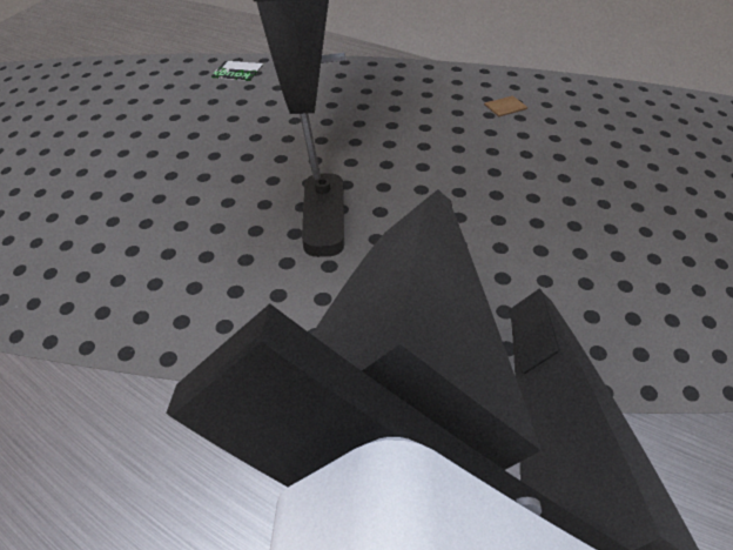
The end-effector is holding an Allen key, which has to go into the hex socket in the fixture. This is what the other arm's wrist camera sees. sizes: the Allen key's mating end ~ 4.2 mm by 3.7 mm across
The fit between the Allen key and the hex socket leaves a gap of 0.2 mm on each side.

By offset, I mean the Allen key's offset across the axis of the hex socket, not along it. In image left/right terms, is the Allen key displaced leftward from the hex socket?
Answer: Yes

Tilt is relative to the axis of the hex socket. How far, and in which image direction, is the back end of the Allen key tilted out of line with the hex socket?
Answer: 6° to the left

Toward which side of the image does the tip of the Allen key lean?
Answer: Right
